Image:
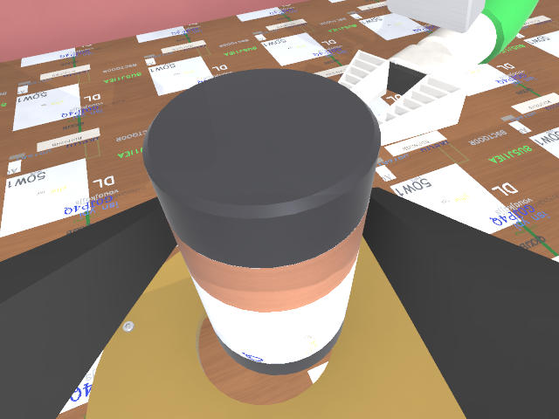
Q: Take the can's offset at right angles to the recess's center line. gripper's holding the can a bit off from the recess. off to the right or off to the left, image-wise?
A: to the right

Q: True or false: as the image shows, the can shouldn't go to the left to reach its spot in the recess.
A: False

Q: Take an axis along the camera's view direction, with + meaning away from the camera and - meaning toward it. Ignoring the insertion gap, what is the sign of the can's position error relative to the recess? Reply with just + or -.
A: +
